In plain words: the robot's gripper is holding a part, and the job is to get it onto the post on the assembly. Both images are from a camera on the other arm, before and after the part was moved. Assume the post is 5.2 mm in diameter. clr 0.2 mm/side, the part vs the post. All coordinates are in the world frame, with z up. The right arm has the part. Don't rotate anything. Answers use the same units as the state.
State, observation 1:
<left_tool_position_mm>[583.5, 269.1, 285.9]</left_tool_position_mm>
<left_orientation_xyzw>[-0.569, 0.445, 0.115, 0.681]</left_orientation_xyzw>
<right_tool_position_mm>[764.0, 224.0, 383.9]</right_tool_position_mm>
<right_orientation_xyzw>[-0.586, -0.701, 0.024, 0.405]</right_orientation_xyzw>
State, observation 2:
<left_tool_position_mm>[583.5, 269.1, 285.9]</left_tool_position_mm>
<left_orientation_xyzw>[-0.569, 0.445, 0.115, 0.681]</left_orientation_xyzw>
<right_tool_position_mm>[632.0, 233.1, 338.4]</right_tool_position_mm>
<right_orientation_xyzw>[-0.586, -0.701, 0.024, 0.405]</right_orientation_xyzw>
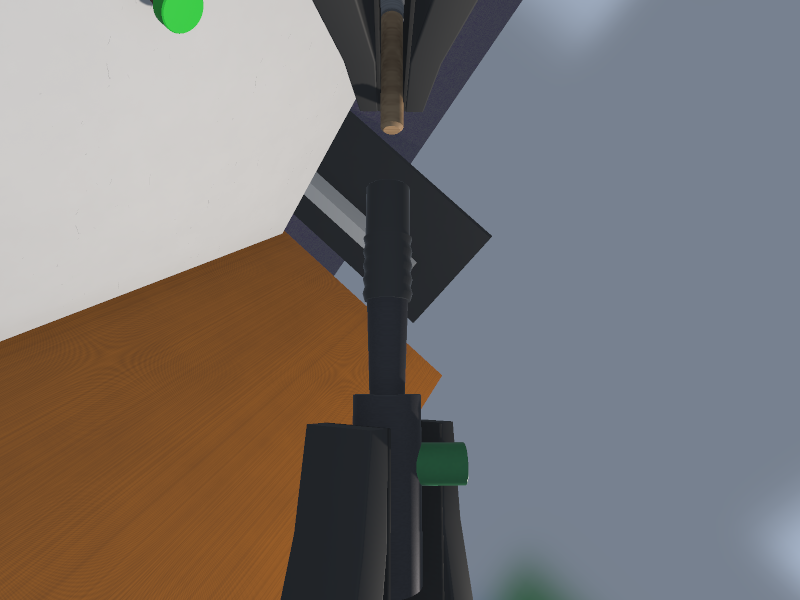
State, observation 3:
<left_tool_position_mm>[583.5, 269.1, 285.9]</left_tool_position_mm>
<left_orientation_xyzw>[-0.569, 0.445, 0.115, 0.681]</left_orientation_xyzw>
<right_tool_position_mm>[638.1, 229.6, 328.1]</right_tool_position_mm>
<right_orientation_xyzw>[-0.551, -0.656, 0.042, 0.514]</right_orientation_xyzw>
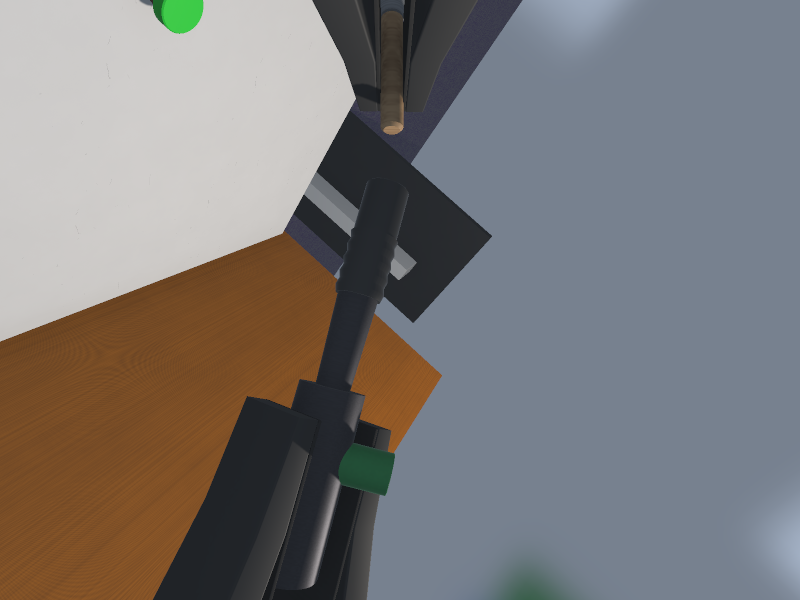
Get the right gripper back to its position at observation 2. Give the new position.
[632.0, 233.1, 338.4]
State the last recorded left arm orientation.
[-0.569, 0.445, 0.115, 0.681]
